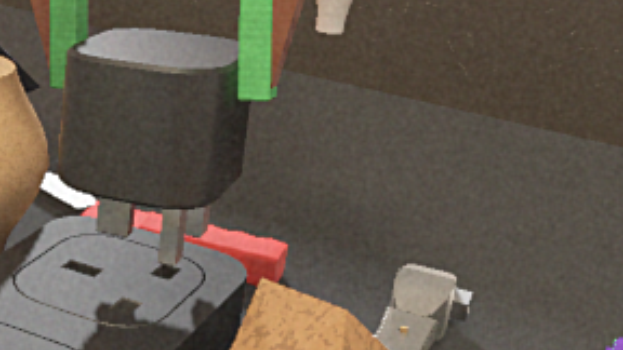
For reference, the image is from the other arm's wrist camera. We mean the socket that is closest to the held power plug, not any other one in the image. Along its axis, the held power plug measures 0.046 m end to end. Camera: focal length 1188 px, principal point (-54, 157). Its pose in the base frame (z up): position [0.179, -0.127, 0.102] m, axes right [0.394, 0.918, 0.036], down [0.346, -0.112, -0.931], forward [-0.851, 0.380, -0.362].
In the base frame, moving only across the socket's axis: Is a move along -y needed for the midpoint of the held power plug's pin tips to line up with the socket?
Yes

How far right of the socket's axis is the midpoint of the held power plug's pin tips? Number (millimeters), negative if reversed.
+7

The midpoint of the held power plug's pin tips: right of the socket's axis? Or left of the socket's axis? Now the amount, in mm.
Right, 7 mm

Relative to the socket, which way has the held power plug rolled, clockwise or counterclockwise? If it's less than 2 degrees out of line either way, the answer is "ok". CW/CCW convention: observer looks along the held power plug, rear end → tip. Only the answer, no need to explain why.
Counterclockwise

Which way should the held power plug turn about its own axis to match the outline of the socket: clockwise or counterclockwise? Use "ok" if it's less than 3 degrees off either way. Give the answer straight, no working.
Clockwise

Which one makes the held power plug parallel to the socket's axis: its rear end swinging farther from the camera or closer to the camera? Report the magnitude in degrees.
Closer, 5 degrees

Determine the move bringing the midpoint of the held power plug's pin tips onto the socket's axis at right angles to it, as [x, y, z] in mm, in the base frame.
[-3.2, -6.4, 0.0]

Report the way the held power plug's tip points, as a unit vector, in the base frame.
[0.08, -0.05, -1.00]
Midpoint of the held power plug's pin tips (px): (144, 239)
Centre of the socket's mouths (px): (110, 277)
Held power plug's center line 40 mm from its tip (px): (161, 73)
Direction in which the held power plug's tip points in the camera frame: [-0.05, 0.96, 0.28]
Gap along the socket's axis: 10 mm
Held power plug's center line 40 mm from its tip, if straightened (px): (161, 77)
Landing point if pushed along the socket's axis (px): (140, 278)
